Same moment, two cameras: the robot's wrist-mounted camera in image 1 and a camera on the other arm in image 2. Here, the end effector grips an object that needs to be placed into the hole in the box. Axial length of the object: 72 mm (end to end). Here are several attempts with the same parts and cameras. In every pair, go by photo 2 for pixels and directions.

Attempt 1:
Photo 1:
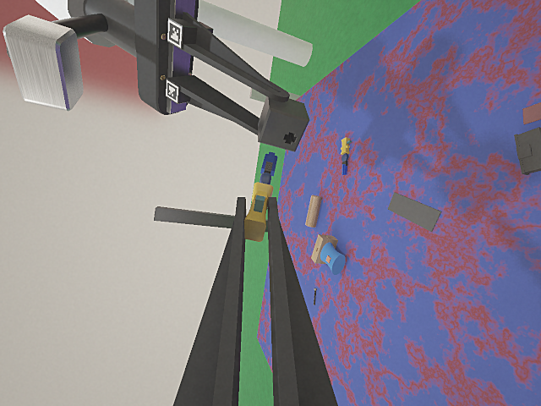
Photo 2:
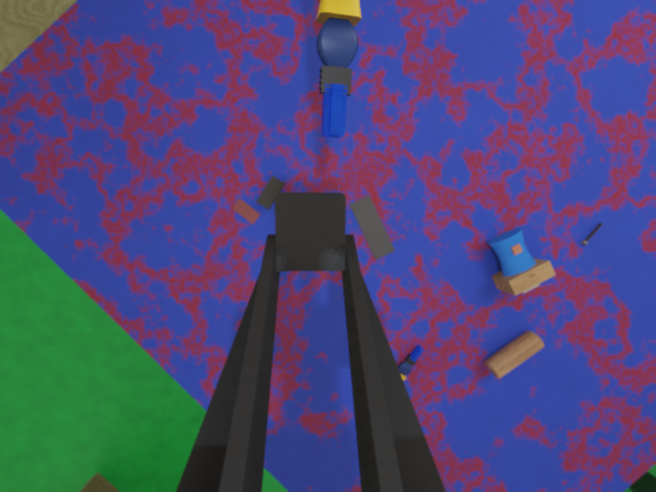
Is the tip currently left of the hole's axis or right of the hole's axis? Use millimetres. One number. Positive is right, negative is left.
6.8
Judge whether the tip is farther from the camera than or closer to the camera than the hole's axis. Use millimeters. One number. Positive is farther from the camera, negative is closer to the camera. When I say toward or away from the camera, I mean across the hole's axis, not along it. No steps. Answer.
-14.5
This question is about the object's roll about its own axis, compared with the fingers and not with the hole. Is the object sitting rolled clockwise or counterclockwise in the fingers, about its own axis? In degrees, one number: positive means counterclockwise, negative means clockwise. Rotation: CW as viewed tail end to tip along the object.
-7
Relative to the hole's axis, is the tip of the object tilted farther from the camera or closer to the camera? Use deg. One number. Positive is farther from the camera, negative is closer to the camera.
9

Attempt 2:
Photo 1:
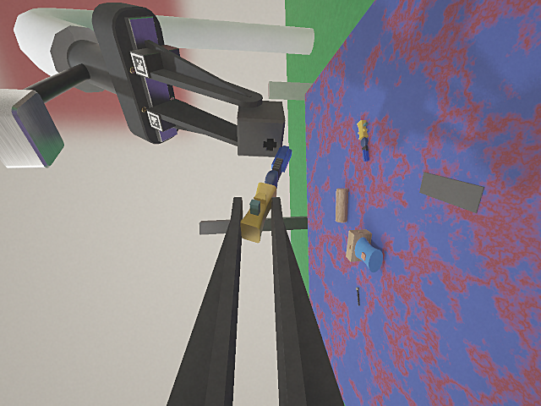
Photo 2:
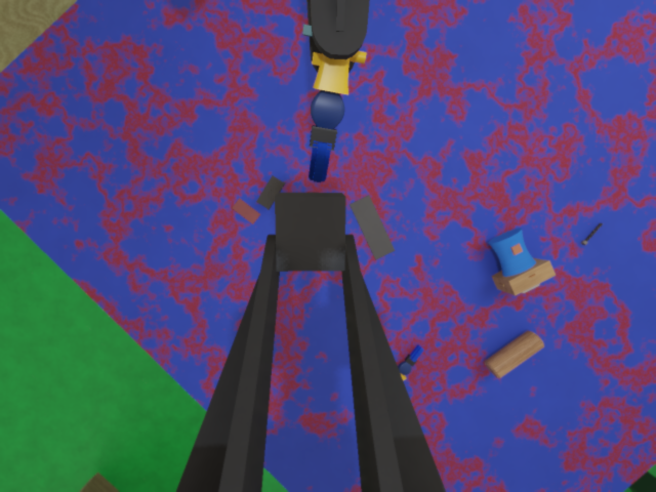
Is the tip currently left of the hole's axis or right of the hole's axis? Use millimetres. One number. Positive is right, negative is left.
-0.4
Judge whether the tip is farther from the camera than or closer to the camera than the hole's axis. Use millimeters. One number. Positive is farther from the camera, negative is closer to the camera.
11.0
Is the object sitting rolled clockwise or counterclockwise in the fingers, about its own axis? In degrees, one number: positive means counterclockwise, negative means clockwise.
1
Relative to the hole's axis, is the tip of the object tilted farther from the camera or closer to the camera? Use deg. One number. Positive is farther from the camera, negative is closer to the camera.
19

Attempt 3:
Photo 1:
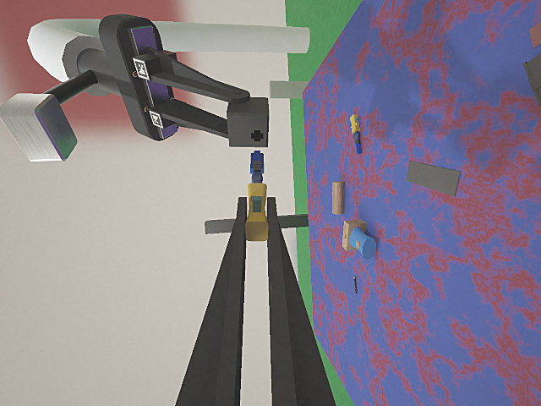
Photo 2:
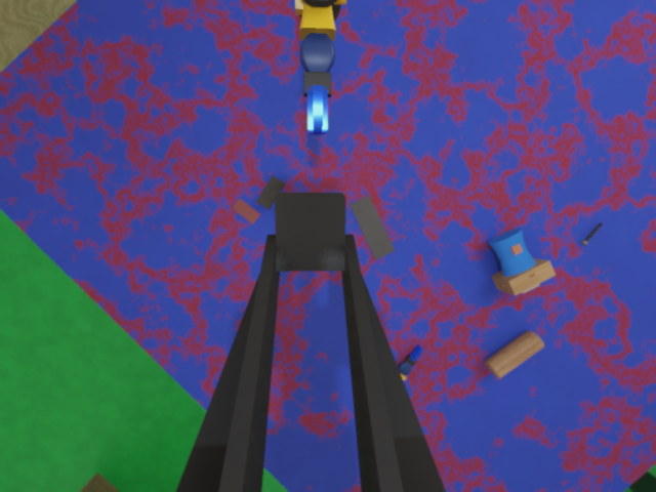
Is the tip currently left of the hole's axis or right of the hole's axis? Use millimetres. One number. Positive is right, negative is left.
0.0
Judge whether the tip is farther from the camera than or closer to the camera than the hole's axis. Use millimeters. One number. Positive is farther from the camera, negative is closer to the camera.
0.0
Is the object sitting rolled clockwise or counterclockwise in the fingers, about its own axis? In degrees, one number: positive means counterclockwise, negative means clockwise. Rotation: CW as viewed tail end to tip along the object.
0
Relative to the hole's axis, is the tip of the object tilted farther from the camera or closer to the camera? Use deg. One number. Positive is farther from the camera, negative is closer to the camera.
0

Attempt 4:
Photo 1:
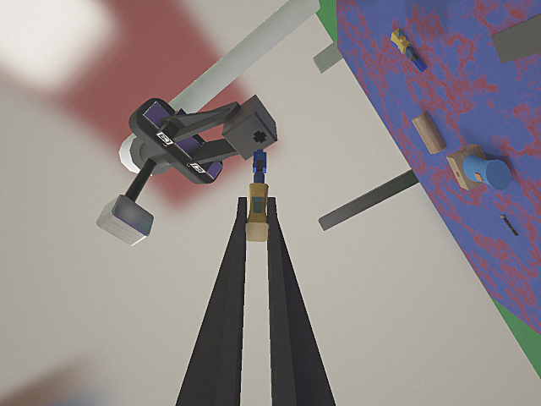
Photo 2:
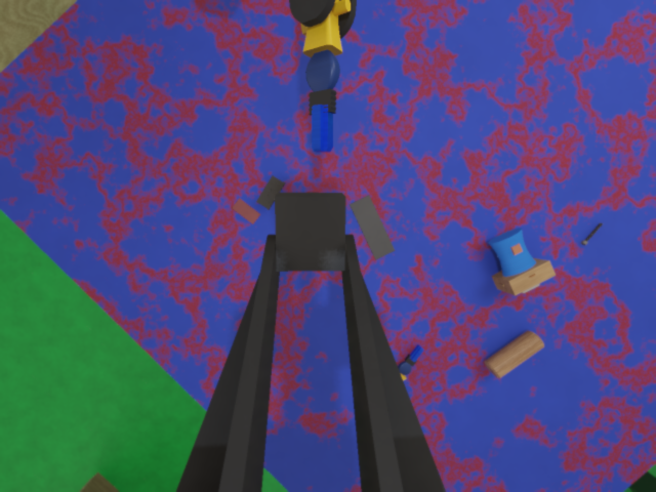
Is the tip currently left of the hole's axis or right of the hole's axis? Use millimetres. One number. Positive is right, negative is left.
2.2
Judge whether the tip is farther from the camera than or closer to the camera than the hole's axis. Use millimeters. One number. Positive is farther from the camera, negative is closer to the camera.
-1.5
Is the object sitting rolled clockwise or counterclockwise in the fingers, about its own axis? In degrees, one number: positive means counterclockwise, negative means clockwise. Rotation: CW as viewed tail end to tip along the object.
-1
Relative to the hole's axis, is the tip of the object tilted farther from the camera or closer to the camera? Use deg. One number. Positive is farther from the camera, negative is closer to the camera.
2
